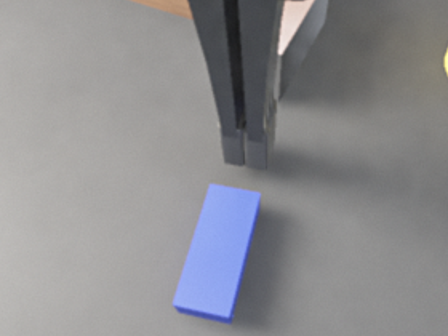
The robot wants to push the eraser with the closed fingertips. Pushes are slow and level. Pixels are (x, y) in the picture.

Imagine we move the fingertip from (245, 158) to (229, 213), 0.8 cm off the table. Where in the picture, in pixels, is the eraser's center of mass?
(220, 251)

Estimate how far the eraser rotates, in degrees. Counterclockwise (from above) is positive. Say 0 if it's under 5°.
0
